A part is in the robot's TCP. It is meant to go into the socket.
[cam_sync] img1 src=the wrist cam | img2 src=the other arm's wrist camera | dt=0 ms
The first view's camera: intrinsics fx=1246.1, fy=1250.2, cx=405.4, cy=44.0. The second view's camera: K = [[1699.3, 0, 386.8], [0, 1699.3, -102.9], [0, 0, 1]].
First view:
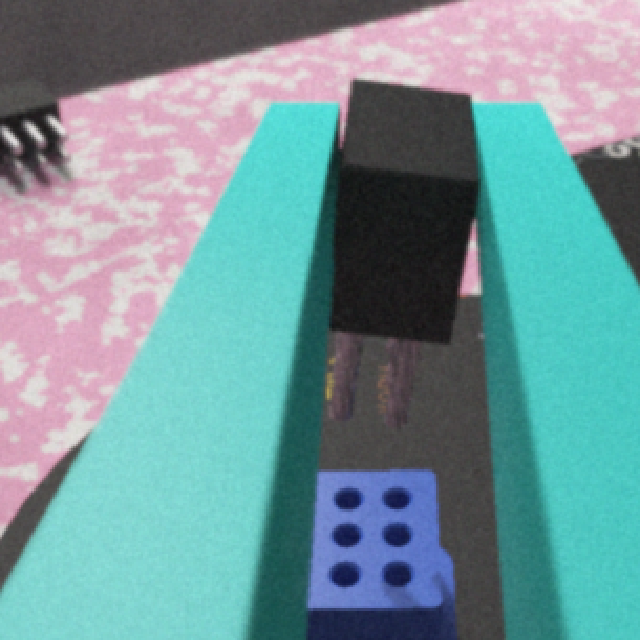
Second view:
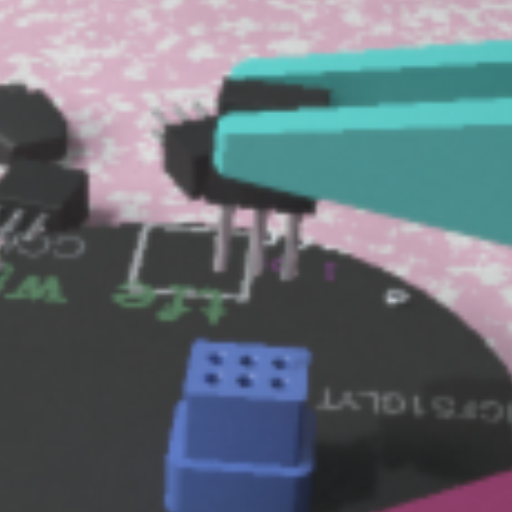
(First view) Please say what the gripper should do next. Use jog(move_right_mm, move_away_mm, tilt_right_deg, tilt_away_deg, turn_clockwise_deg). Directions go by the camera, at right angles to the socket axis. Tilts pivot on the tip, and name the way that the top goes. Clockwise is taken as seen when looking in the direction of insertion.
jog(0.1, 0.0, -8, 2, -1)
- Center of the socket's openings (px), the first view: (372, 535)
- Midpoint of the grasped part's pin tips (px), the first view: (369, 381)
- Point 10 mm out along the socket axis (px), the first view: (371, 454)
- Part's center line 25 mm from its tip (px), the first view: (408, 150)
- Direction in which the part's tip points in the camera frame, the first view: [-0.15, 0.90, 0.41]
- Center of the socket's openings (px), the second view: (248, 370)
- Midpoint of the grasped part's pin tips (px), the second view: (255, 266)
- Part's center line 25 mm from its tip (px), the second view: (273, 109)
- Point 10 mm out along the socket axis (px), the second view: (252, 315)
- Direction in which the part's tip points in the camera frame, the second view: [-0.12, 0.97, 0.20]
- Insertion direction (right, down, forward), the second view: [-0.09, 0.94, 0.34]
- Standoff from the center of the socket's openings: 19 mm
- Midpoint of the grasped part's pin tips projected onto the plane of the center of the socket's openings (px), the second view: (248, 370)
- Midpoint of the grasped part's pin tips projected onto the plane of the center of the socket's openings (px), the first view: (371, 535)
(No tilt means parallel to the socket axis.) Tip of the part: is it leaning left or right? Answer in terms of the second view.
Left.
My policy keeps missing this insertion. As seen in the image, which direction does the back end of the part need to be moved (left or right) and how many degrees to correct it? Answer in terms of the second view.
Left, 2 degrees
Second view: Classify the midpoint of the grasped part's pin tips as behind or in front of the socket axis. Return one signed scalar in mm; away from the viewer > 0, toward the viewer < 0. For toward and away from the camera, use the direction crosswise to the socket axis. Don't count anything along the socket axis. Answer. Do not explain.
0
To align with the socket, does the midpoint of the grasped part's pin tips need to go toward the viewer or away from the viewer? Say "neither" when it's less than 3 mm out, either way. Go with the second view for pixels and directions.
neither
